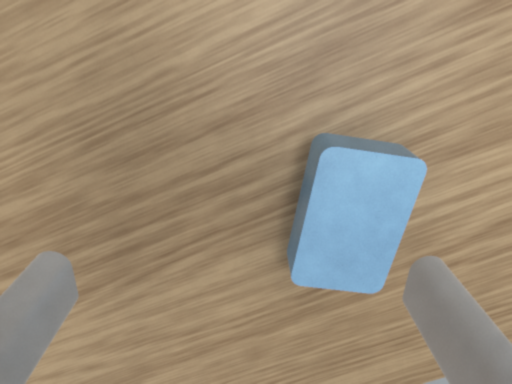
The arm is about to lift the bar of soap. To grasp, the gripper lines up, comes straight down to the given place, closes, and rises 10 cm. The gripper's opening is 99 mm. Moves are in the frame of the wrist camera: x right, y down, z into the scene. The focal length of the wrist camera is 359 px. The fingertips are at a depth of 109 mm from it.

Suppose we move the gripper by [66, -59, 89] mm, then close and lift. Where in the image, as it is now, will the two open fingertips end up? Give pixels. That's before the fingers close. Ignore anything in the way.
[278, 131] and [456, 135]

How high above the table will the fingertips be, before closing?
16 mm

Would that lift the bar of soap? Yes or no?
No

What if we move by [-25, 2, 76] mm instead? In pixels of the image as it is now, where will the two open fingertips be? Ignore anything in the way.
[102, 245] and [295, 248]

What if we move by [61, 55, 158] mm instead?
[266, 300] and [399, 301]
